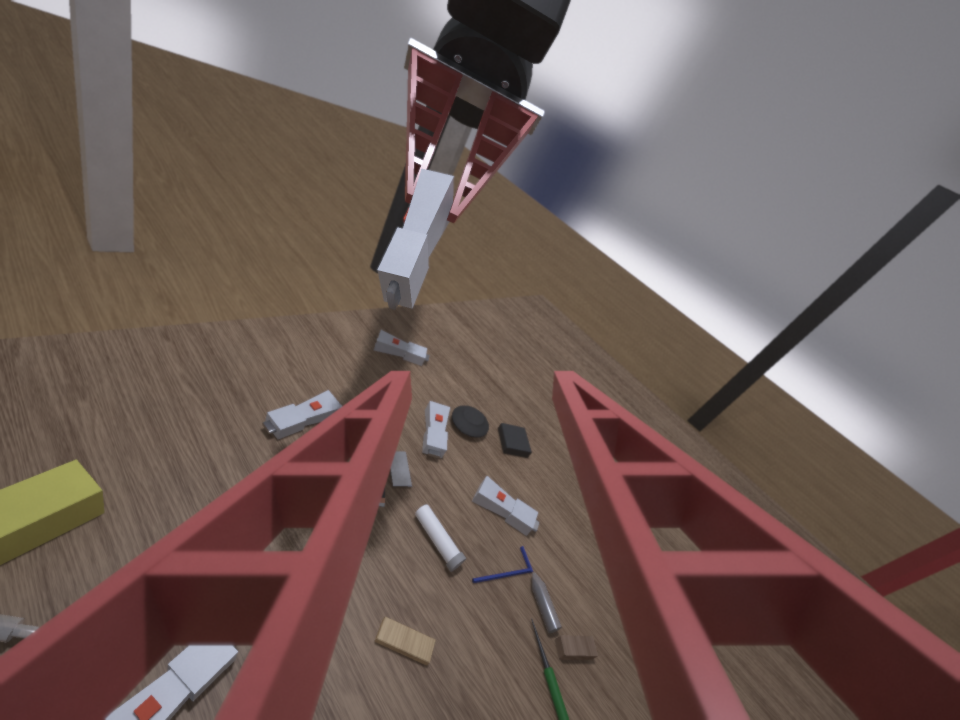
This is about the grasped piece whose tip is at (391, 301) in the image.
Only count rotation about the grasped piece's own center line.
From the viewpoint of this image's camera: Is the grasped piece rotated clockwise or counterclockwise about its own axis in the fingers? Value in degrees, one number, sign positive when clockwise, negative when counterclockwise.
-17

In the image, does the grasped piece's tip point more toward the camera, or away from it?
toward

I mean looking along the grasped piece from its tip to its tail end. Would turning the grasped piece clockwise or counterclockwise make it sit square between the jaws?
clockwise

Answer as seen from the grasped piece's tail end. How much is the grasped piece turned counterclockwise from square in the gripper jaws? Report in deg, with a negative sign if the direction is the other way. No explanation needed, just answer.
-17

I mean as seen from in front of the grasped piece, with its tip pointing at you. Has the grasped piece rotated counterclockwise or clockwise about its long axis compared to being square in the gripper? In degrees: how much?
17 deg counterclockwise
